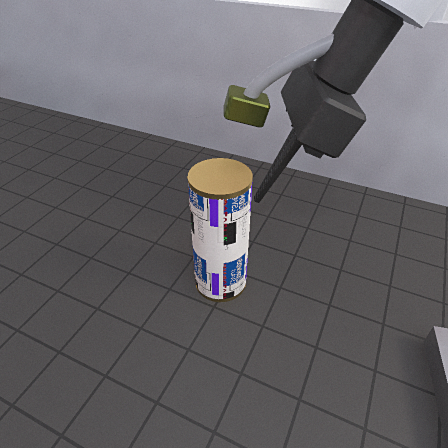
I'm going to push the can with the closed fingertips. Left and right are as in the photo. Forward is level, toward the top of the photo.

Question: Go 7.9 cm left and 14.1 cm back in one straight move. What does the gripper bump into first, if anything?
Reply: The can
